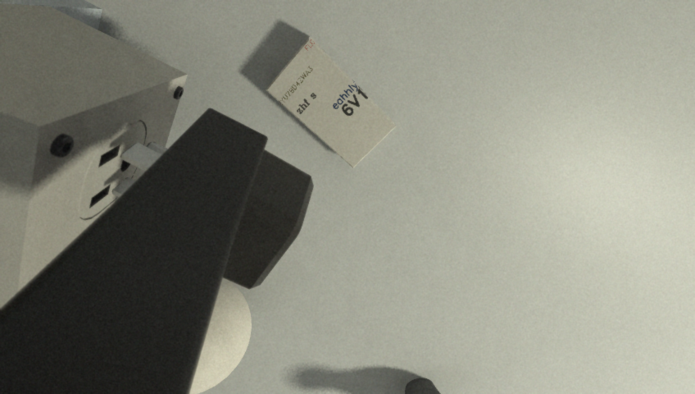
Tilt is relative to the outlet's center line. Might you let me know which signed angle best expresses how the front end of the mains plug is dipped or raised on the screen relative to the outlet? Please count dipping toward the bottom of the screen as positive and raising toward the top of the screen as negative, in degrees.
-5°
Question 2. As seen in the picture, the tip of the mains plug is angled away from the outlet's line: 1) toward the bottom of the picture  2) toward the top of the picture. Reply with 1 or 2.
2
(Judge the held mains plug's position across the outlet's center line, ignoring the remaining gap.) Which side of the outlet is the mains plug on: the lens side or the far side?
the lens side
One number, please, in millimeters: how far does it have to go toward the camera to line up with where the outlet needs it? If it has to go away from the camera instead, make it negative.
-2.9 mm
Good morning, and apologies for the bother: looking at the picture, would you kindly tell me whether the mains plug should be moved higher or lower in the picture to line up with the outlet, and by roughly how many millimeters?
Lower, by 4.6 mm
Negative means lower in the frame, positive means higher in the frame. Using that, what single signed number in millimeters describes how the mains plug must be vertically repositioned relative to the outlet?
-4.6 mm
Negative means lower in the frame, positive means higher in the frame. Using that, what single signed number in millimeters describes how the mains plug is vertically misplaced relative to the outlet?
+4.6 mm
